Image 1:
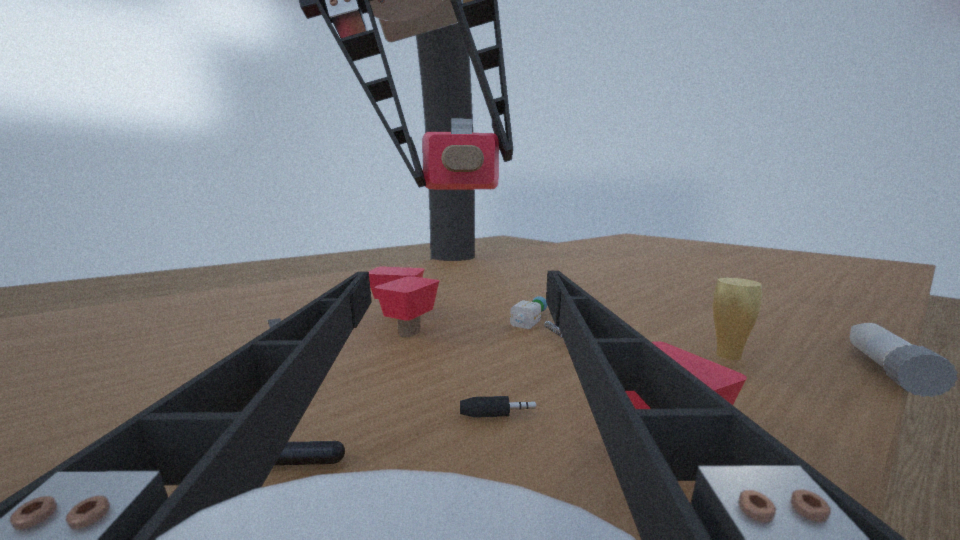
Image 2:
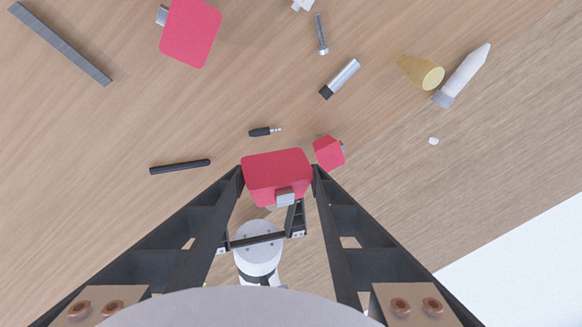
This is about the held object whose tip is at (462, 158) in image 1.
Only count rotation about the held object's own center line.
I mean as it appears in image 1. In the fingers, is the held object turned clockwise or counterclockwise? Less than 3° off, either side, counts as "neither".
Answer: clockwise
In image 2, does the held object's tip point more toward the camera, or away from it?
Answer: away
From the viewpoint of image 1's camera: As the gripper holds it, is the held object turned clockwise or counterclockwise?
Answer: clockwise
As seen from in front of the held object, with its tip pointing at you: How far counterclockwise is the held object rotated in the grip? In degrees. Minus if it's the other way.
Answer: -17
